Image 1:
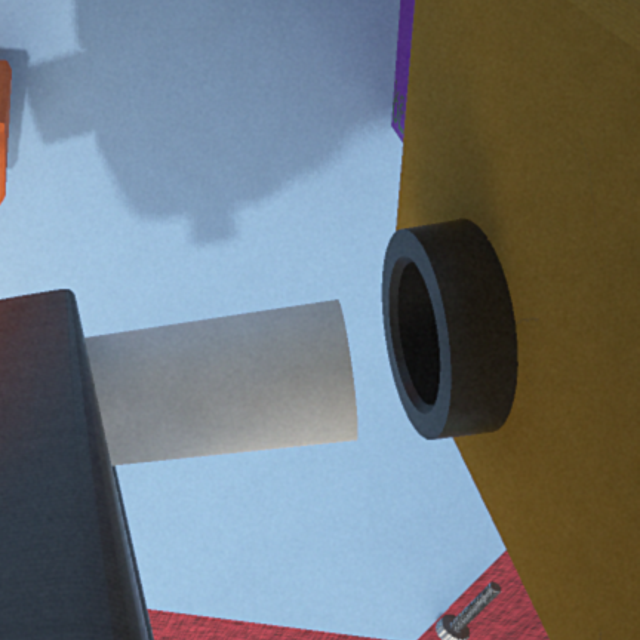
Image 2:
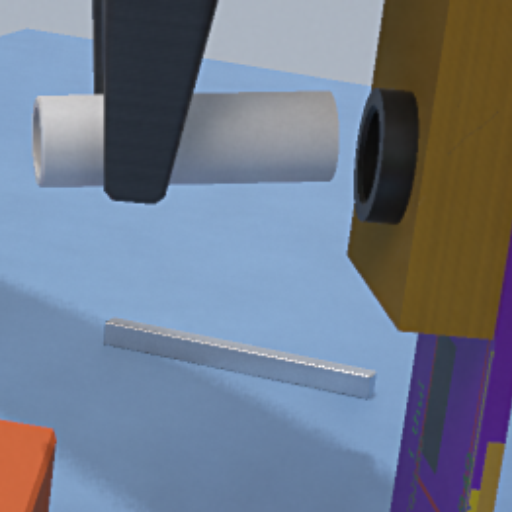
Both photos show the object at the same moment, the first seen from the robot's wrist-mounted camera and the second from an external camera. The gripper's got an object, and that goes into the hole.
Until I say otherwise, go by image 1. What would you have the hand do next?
Swing the object's back end 7° toward the viewer, pivoting on its tip. Shift the object 3 mm toward the top of the picture and 2 mm away from the viewer. Then guide it straight in.
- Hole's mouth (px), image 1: (412, 335)
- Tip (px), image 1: (346, 369)
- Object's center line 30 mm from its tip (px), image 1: (122, 398)
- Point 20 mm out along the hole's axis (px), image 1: (257, 358)
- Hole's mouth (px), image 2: (368, 154)
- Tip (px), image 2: (328, 136)
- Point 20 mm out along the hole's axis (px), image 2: (273, 145)
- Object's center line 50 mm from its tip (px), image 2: (88, 141)
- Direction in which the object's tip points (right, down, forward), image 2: [0.99, -0.04, 0.14]
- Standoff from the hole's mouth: 9 mm
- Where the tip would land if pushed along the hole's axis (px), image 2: (371, 140)
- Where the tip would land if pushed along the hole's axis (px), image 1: (419, 359)

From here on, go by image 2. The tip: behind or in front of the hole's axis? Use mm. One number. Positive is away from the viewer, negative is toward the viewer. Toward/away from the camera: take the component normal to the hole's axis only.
-2

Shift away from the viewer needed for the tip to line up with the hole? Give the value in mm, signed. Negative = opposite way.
2
